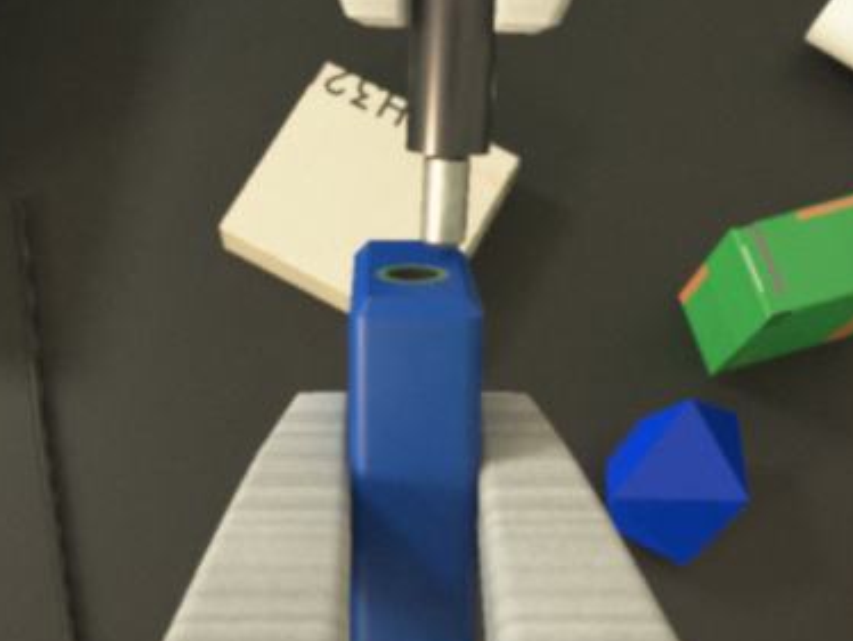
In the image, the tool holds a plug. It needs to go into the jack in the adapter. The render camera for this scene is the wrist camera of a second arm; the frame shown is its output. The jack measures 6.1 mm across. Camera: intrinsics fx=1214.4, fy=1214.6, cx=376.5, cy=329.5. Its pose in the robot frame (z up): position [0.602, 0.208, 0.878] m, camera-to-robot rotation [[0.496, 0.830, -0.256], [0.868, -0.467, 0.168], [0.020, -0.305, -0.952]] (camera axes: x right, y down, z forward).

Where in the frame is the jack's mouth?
(412, 274)

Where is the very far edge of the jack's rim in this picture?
(412, 267)

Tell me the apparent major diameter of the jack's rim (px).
54

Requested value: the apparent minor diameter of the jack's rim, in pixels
13

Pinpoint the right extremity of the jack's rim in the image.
(439, 274)

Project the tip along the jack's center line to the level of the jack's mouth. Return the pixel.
(442, 257)

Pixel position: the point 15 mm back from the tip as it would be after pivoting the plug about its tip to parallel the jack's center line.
(444, 116)

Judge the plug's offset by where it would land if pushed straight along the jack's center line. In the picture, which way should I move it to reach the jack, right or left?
left

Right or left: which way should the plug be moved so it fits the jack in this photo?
left

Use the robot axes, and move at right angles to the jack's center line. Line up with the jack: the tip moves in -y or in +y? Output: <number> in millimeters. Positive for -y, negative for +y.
5.7

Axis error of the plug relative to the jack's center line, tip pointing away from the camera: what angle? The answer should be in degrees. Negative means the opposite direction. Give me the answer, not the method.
-2

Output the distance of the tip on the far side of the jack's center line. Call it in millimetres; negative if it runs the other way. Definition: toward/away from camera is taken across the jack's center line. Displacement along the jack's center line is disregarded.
8.4

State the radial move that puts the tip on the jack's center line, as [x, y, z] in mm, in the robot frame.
[2.1, -5.7, 6.7]

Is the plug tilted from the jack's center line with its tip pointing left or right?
Left

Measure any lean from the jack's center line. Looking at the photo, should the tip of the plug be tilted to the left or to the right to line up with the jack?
To the right.

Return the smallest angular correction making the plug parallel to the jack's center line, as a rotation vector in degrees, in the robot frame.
[2, 1, 2]
